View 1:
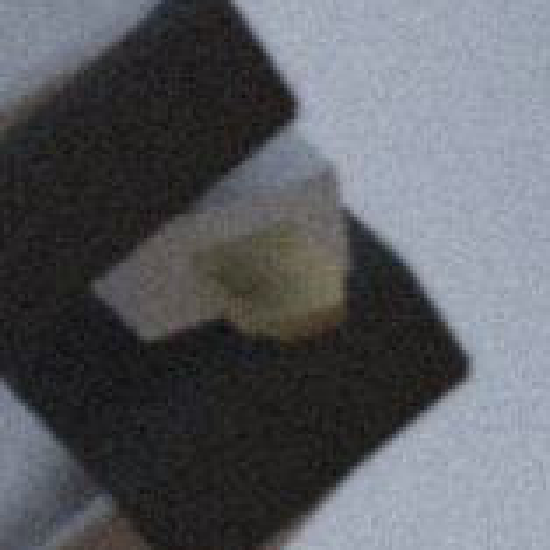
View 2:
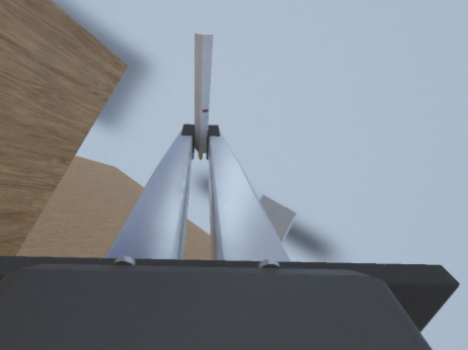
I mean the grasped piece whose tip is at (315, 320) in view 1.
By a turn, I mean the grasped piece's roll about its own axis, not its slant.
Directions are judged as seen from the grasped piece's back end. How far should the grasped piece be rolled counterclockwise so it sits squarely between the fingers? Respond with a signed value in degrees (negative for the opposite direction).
-23
